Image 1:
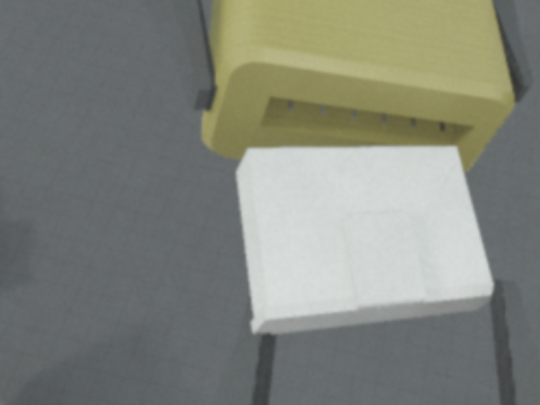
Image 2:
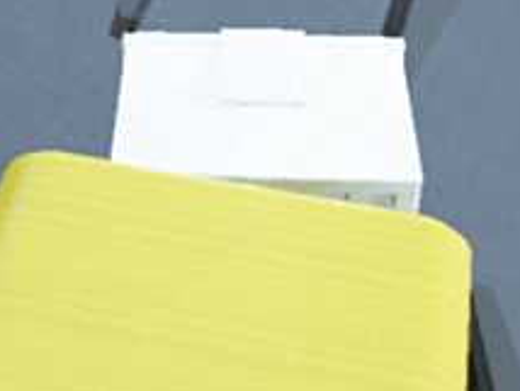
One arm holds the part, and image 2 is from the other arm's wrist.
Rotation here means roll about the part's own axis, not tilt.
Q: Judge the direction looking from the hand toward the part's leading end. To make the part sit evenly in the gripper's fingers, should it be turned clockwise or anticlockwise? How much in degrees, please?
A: Anticlockwise, 22°
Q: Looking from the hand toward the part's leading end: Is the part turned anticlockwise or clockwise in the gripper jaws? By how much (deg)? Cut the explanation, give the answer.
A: Clockwise, 22°
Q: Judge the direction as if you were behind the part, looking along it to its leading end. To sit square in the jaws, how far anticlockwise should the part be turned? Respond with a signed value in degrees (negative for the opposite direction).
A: 22
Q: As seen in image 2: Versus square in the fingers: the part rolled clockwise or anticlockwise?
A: Anticlockwise
